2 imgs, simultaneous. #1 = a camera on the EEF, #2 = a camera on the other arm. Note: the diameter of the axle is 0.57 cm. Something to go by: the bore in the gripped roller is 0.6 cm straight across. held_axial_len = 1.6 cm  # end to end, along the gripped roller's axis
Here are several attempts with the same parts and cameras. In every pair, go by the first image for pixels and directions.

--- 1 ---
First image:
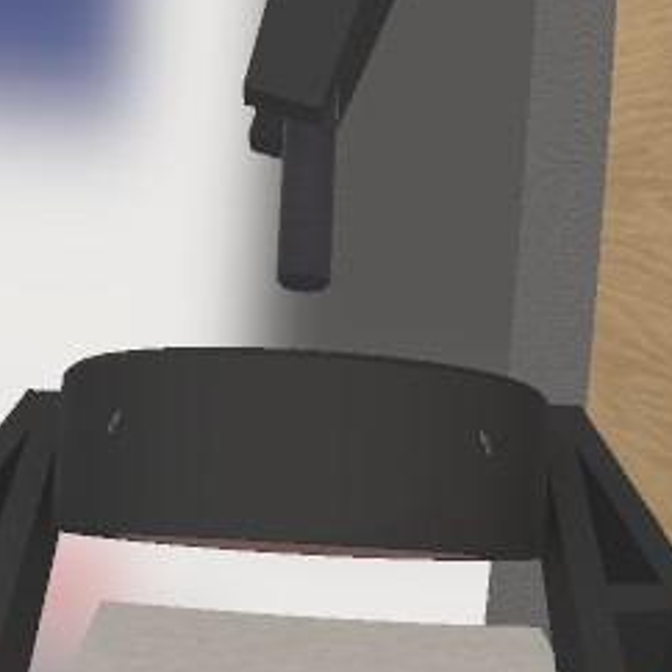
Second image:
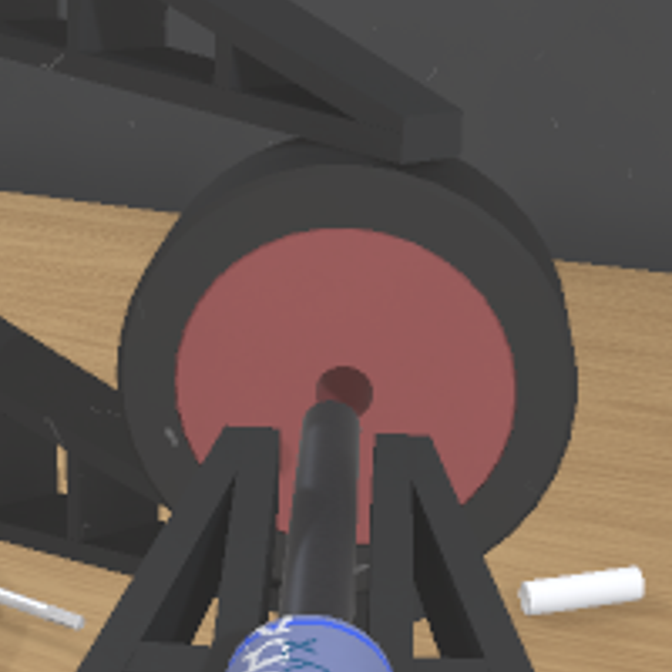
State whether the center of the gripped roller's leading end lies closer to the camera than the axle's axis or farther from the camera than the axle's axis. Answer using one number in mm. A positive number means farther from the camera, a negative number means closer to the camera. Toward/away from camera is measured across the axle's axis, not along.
+1
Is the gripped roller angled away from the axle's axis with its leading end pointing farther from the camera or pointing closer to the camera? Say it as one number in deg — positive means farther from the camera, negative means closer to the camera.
-3

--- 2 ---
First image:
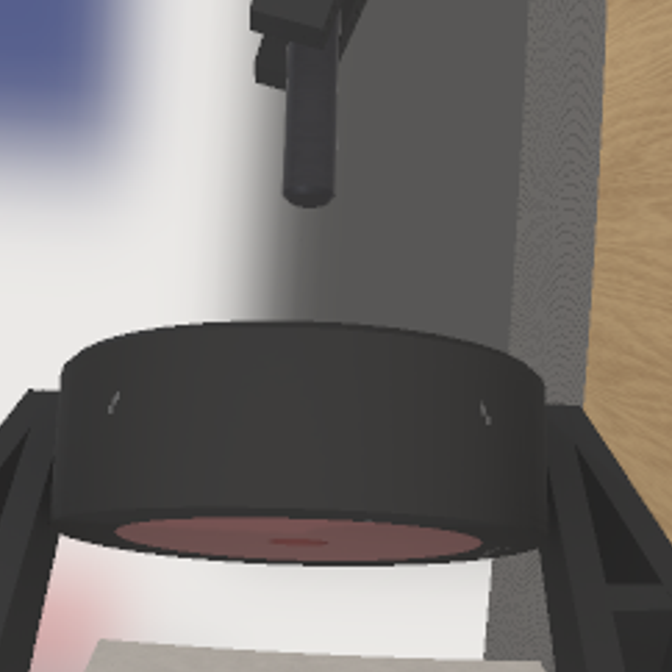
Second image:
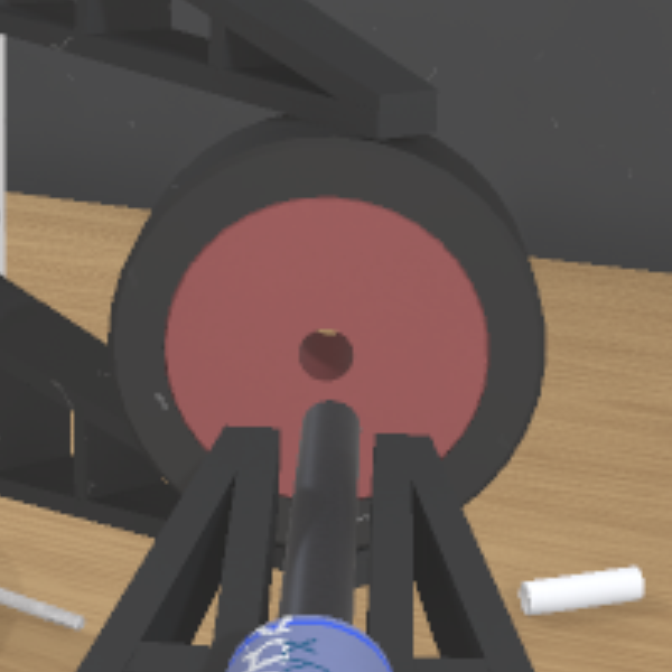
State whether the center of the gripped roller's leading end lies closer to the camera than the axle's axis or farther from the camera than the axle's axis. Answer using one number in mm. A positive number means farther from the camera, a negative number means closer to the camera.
-1
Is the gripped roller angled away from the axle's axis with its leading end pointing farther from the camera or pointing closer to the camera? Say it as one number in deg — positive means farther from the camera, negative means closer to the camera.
0

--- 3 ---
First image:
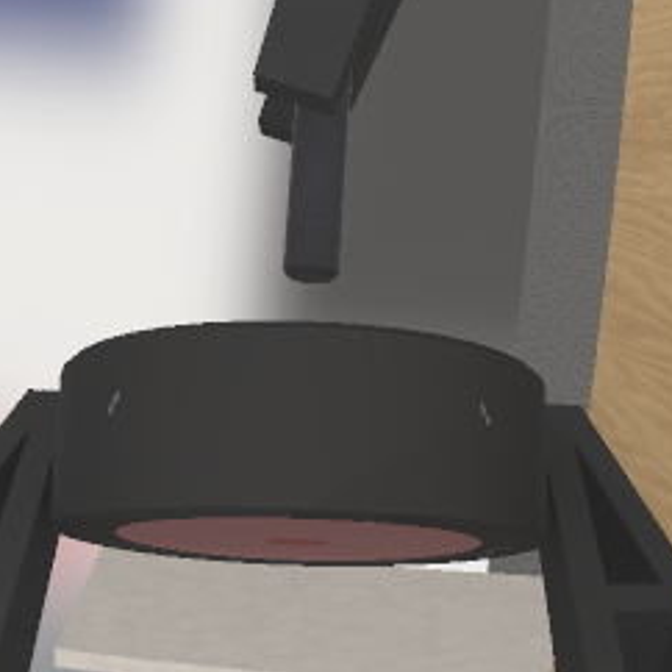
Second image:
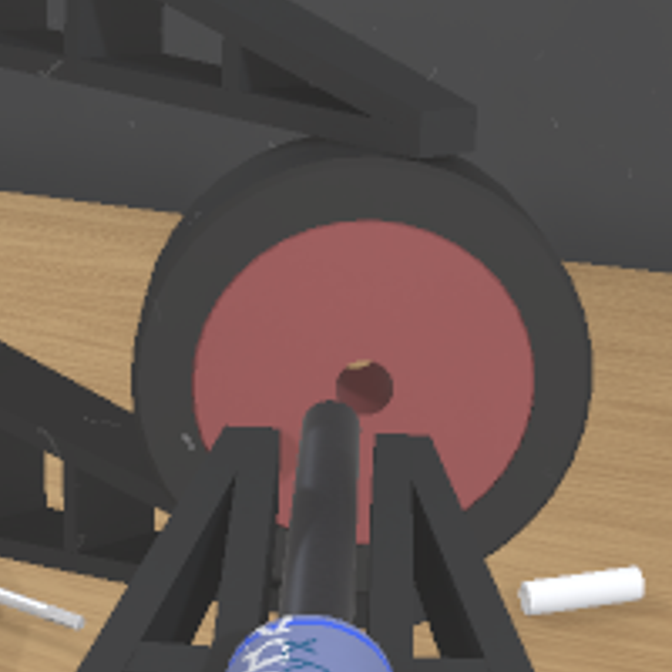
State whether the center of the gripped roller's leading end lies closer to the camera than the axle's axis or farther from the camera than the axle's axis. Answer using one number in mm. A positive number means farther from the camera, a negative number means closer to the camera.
+3
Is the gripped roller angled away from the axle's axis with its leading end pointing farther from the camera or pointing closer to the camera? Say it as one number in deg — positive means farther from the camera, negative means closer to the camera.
+4

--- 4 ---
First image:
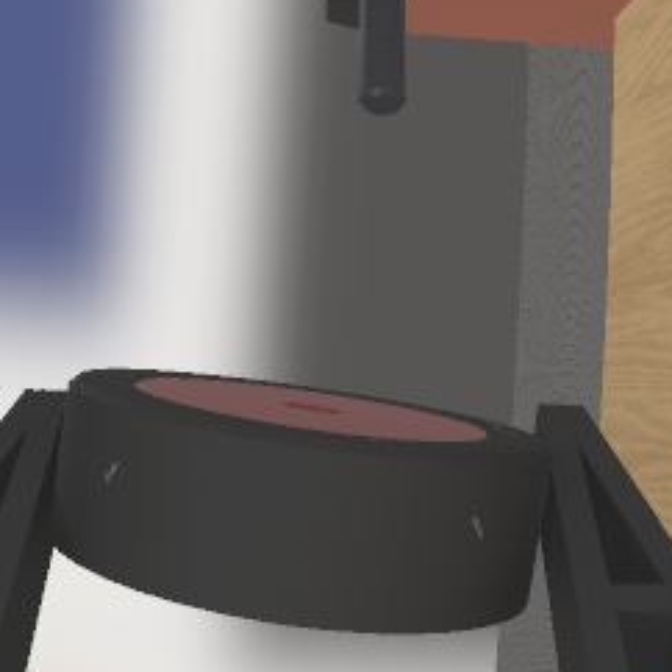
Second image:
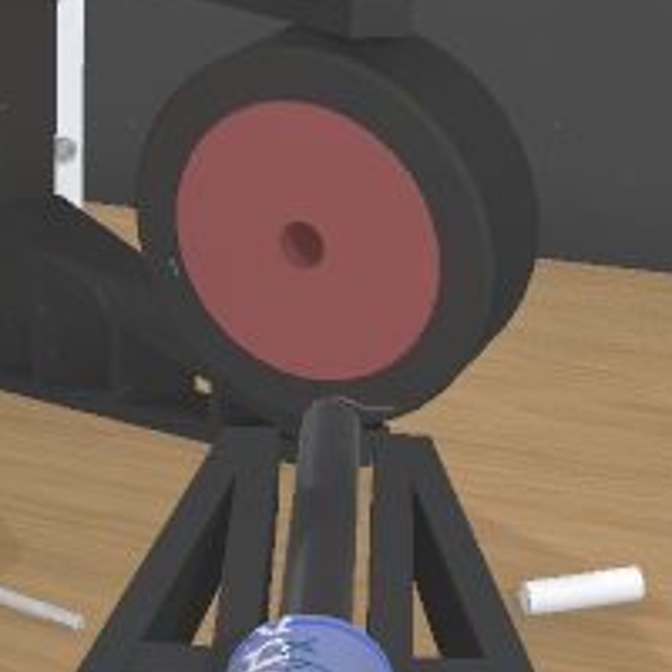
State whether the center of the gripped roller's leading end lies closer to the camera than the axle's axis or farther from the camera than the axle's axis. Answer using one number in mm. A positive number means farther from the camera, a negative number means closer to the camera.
-5
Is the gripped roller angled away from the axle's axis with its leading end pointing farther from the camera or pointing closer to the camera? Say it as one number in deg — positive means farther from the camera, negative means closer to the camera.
-25

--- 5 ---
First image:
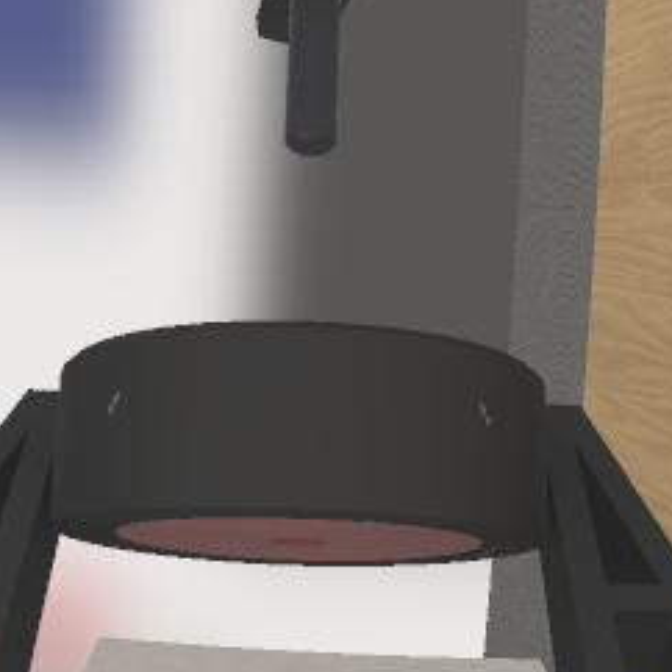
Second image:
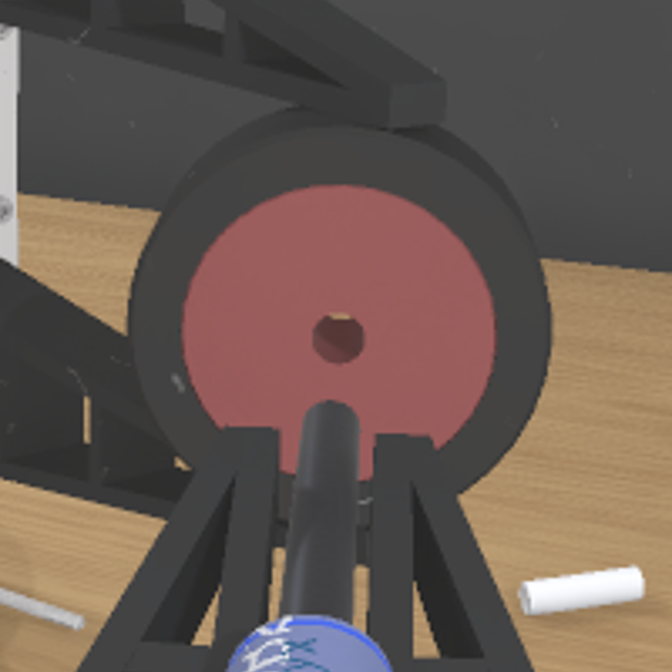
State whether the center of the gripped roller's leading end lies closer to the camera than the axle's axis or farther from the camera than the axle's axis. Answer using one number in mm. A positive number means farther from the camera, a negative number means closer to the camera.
0
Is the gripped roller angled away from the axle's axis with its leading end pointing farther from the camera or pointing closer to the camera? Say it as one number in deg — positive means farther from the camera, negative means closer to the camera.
0

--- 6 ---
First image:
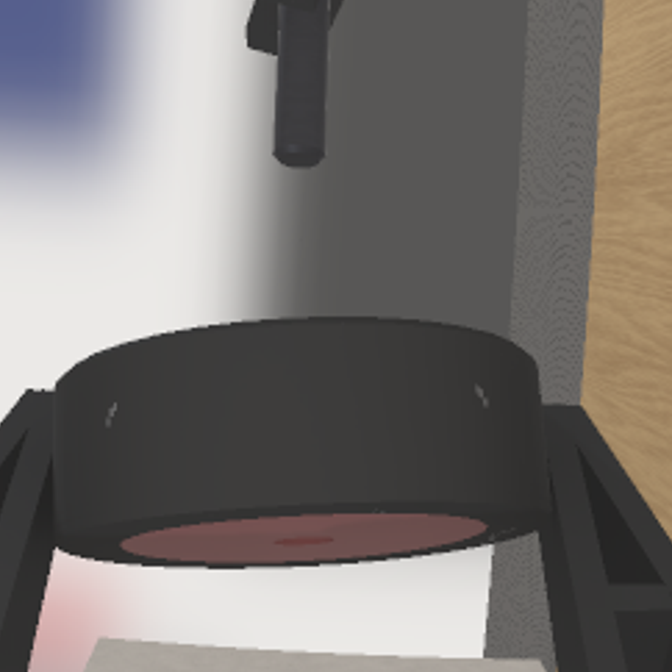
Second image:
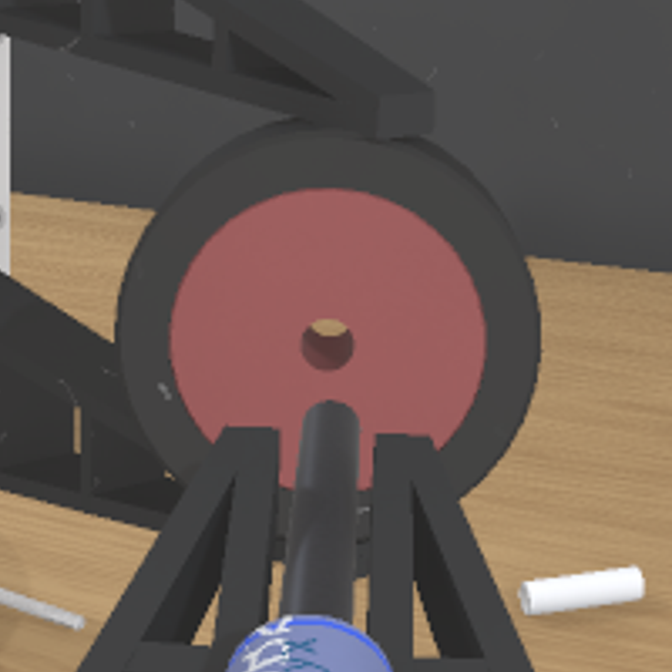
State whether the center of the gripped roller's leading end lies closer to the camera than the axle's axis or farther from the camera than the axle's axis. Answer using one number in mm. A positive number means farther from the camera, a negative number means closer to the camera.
-1
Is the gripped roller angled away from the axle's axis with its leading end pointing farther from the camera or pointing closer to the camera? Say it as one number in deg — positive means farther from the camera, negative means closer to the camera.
+1
